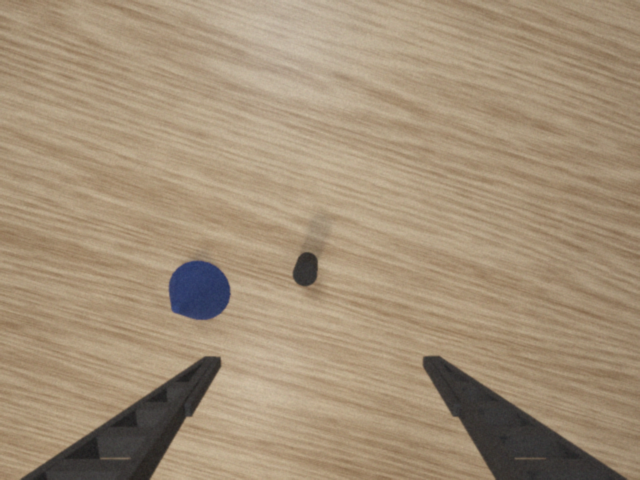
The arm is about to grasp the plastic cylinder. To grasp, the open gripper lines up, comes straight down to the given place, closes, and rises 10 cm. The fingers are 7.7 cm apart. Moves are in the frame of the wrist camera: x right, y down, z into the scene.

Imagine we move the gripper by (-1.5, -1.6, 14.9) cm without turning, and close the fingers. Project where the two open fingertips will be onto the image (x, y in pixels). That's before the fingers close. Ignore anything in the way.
(262, 272) and (345, 272)

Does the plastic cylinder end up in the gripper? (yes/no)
yes

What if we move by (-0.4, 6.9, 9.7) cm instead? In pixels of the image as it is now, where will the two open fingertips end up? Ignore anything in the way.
(264, 396) and (368, 396)

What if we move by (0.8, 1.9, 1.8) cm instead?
(252, 387) and (424, 386)

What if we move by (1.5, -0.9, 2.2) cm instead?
(270, 320) and (435, 320)

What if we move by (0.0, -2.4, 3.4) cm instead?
(245, 284) and (397, 284)

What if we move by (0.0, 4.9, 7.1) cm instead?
(261, 387) and (380, 387)

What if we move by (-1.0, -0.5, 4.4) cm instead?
(233, 316) and (373, 315)

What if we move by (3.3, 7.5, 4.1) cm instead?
(311, 467) and (456, 467)

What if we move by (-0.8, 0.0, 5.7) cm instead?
(243, 318) and (373, 318)
